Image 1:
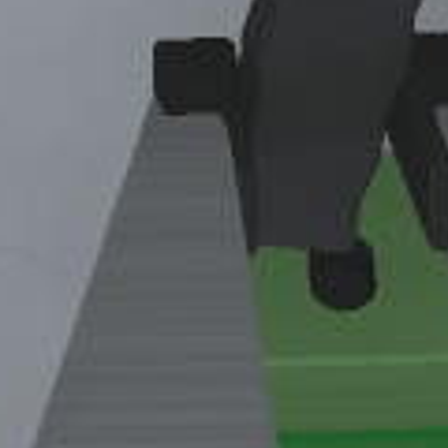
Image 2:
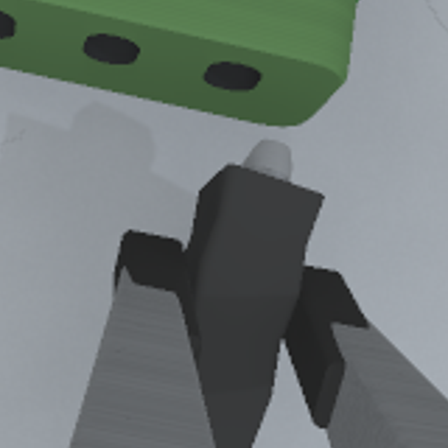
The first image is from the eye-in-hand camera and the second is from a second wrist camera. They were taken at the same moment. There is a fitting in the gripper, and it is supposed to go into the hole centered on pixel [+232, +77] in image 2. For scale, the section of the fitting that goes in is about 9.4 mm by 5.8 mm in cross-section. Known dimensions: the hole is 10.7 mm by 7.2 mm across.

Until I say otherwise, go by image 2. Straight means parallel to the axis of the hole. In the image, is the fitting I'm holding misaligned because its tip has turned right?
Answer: Yes
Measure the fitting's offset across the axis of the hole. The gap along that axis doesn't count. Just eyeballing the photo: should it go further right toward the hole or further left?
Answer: It should go further left.
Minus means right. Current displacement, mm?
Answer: -6.6 mm
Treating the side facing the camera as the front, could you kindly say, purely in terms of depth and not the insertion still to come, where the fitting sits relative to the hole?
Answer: Behind it
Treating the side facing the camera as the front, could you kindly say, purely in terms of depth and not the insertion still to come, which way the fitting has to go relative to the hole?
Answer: Toward the front
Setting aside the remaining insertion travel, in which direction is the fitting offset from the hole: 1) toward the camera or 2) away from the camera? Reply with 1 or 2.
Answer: 2
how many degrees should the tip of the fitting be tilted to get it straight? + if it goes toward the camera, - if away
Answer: +2°
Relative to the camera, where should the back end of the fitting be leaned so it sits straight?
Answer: Away from the camera
